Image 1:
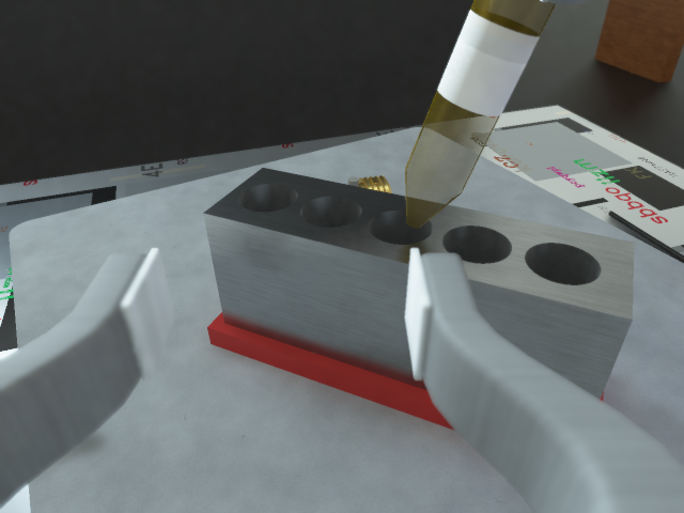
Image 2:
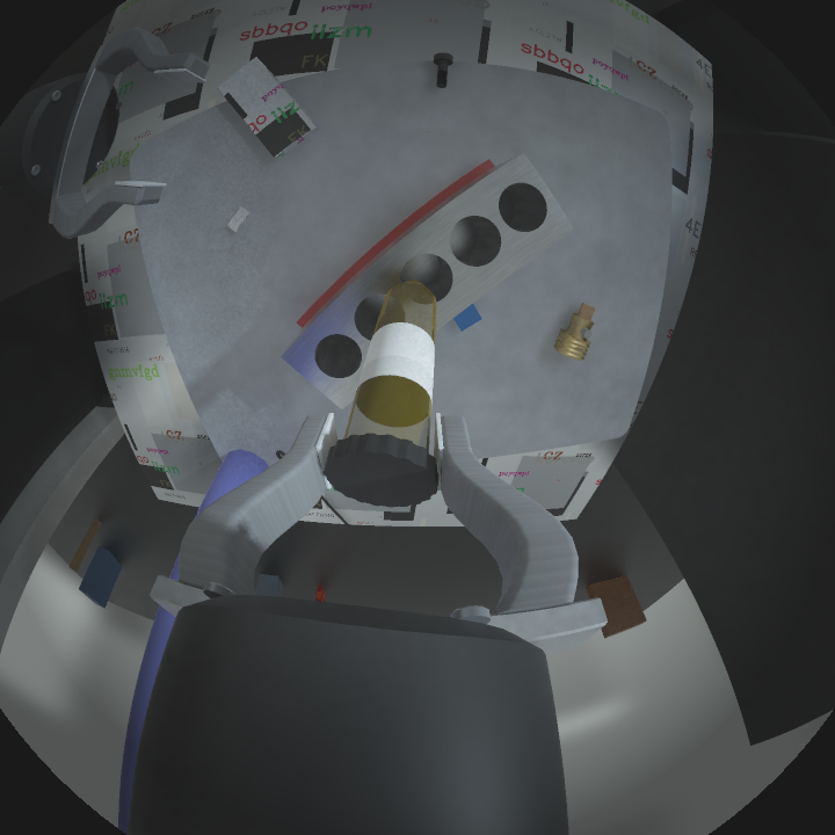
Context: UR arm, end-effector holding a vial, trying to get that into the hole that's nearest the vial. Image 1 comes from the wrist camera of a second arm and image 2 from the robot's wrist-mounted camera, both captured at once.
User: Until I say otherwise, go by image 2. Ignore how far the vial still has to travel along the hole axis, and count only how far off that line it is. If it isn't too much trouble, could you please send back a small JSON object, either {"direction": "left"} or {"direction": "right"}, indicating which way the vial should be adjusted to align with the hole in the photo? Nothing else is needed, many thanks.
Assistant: {"direction": "right"}
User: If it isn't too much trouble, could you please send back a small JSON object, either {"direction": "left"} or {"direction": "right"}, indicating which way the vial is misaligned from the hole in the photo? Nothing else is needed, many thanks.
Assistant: {"direction": "left"}
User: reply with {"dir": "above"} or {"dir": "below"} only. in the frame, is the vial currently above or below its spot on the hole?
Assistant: {"dir": "below"}
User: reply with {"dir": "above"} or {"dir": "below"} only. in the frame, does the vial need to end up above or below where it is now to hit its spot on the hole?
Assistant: {"dir": "above"}
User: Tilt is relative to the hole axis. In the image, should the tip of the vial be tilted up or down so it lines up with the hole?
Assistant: down
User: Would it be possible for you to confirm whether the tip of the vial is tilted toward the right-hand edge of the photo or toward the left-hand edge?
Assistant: It is tilted toward the right-hand edge.
